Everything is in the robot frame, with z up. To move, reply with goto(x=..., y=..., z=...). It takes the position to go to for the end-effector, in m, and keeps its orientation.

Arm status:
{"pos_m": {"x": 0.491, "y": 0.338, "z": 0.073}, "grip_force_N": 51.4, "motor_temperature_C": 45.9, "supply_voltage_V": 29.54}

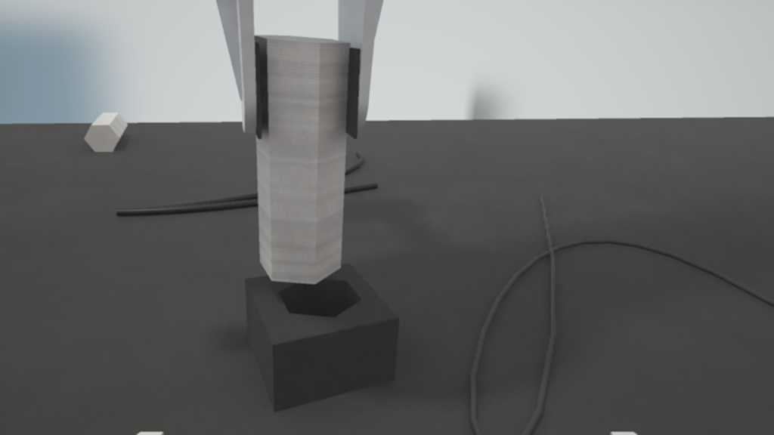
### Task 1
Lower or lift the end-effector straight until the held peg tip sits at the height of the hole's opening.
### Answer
goto(x=0.491, y=0.338, z=0.065)
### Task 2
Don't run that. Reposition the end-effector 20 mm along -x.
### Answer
goto(x=0.471, y=0.338, z=0.073)
